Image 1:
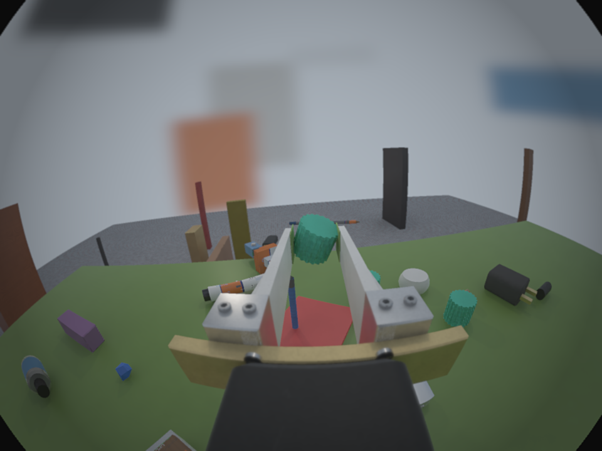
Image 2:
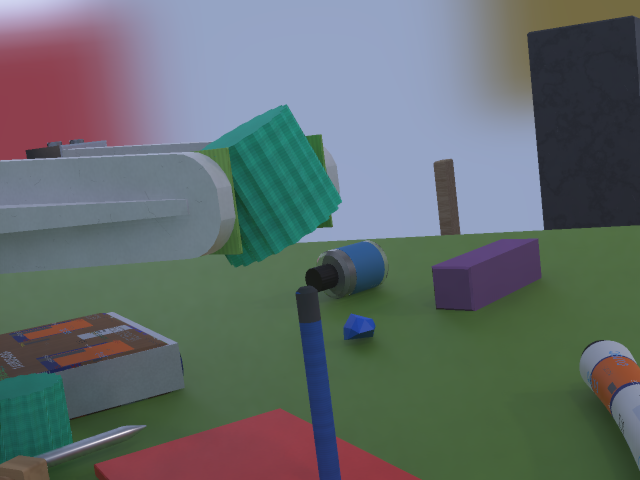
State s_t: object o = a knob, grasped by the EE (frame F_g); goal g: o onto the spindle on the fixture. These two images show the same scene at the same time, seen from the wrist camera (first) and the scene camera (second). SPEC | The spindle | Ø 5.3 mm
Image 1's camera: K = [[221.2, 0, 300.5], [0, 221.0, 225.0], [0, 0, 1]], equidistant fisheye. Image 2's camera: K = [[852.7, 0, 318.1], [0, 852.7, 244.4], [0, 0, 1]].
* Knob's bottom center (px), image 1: [310, 251]
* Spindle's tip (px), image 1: [290, 276]
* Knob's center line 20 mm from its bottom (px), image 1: [319, 228]
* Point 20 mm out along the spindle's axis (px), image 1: [287, 251]
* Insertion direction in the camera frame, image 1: [0.06, 0.95, 0.30]
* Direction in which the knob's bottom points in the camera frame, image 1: [-0.27, 0.81, 0.52]
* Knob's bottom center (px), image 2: [285, 230]
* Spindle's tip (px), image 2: [305, 287]
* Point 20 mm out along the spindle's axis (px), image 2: [295, 203]
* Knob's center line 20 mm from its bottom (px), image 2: [237, 151]
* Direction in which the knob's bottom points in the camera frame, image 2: [0.50, 0.83, 0.26]
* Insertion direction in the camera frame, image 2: [0.12, 0.98, 0.14]
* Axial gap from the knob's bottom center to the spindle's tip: 16.0 mm
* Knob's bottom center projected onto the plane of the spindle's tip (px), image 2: [295, 303]
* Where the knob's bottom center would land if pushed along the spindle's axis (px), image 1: [311, 270]

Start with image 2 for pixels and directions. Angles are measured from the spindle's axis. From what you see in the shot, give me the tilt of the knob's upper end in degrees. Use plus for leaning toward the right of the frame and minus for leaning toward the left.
-23°

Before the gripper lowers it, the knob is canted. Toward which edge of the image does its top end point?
Left

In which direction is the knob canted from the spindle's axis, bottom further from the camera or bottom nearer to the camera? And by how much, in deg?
Further, 8°

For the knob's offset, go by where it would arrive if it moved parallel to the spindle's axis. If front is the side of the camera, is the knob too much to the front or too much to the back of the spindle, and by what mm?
Too much to the front, 16.8 mm.

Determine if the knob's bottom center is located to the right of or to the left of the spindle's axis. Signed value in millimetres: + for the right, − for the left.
-2.8

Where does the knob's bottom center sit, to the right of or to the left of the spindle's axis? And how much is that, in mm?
Left, 2.8 mm
